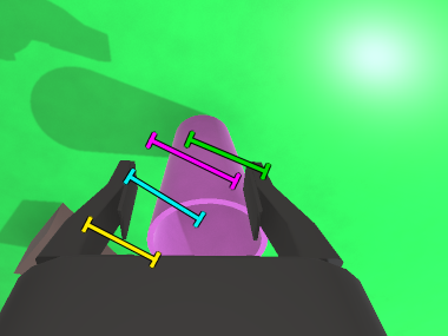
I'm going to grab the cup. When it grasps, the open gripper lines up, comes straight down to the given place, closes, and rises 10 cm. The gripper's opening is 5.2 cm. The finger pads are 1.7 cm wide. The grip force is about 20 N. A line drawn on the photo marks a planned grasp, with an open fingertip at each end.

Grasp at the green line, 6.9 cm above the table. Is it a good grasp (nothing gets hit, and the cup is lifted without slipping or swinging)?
No.
